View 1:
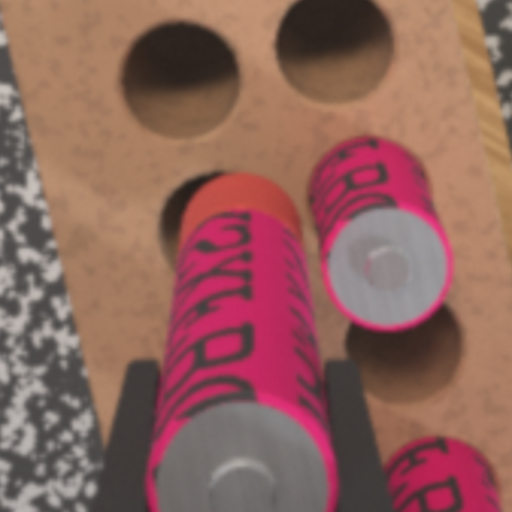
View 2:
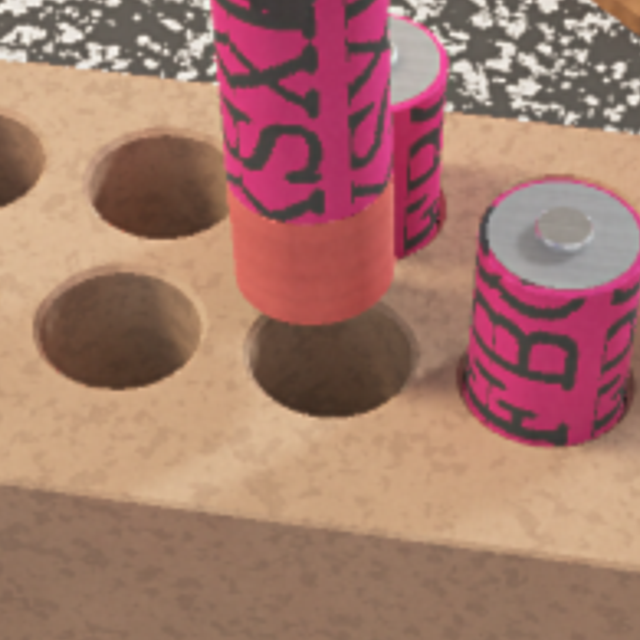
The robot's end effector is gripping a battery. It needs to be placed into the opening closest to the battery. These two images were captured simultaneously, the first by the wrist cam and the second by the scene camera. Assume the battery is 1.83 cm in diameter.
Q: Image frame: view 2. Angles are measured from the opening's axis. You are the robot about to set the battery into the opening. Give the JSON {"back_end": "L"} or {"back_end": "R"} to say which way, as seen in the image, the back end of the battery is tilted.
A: {"back_end": "L"}

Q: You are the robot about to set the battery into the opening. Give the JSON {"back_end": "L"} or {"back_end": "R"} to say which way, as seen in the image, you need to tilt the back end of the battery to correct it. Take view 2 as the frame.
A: {"back_end": "R"}

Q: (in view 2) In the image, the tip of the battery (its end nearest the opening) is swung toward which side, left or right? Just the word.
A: right

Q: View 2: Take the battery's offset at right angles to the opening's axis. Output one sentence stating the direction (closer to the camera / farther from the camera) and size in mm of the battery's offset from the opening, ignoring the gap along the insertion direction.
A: The battery is 5.1 mm farther from the camera.

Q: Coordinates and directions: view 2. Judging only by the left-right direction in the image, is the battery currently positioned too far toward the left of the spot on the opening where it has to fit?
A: Yes

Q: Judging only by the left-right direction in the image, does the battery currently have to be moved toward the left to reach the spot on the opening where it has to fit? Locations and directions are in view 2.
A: No

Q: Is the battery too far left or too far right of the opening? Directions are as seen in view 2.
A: left
